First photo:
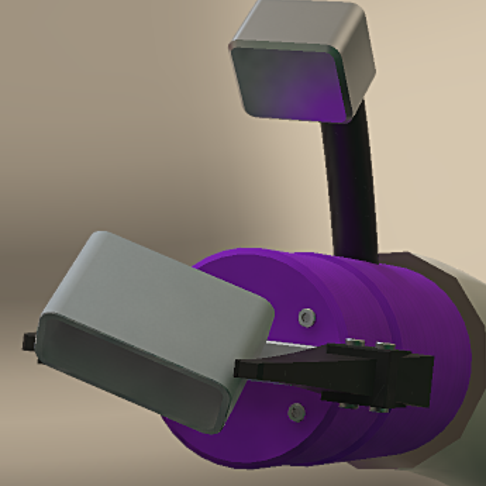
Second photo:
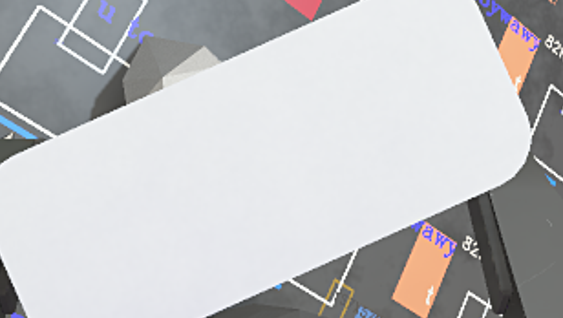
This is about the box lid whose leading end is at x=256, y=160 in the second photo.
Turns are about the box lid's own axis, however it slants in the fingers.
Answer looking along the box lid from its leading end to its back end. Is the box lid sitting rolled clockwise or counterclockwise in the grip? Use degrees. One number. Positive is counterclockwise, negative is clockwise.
-24
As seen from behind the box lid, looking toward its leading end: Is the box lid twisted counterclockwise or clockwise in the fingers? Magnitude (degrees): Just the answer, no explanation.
24° counterclockwise
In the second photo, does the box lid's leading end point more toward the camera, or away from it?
away
